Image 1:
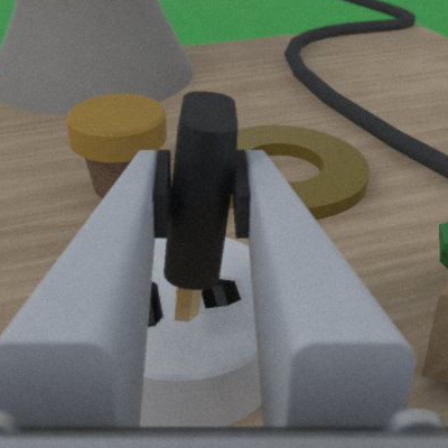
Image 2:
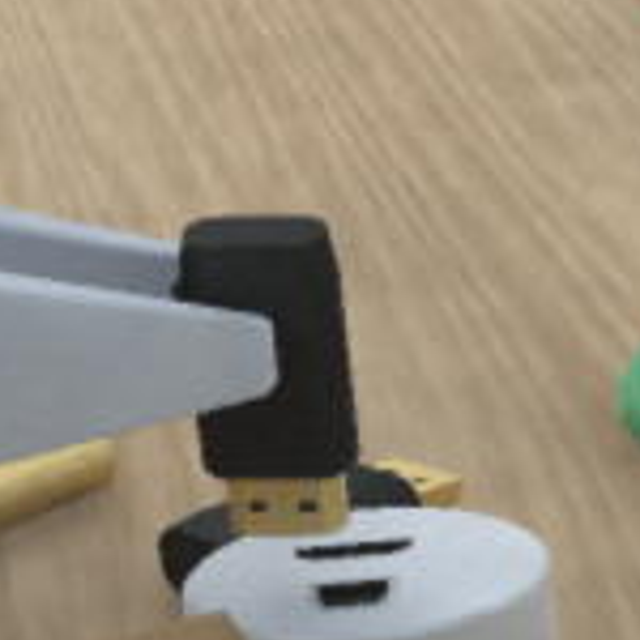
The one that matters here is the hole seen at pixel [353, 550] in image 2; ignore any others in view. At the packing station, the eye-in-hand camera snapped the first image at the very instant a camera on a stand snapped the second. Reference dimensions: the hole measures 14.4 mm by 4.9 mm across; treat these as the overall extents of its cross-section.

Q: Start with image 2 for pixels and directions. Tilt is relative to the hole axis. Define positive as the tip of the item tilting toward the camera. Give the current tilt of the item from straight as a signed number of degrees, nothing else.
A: -6

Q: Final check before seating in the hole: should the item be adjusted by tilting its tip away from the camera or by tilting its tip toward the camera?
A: It should be adjusted by tilting its tip 6° toward the camera.

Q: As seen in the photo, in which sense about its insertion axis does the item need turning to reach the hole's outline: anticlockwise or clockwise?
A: anticlockwise

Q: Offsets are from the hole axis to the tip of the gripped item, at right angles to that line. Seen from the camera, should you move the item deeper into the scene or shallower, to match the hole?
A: Deeper

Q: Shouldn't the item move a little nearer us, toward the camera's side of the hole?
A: No

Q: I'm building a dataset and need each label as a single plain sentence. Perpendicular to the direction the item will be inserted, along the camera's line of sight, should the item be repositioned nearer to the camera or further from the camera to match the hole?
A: It should be repositioned further from the camera.

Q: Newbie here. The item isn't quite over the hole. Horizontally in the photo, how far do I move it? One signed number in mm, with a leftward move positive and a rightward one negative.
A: -7.4 mm

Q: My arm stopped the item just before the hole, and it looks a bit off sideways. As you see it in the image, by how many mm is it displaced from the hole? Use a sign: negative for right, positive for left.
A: +7.4 mm

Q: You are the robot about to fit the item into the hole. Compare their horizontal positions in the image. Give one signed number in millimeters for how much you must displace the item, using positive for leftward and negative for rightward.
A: -7.4 mm
